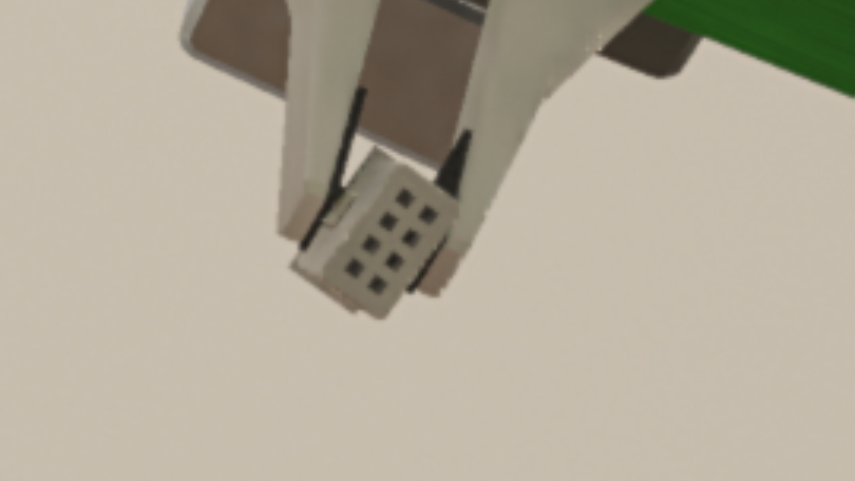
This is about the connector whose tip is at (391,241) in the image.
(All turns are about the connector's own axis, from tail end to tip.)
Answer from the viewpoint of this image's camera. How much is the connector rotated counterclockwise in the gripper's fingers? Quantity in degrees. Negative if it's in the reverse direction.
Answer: -13.8
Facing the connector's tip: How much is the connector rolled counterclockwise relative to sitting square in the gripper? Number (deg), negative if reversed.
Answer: -13.8
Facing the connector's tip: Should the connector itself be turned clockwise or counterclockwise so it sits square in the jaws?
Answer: Counterclockwise
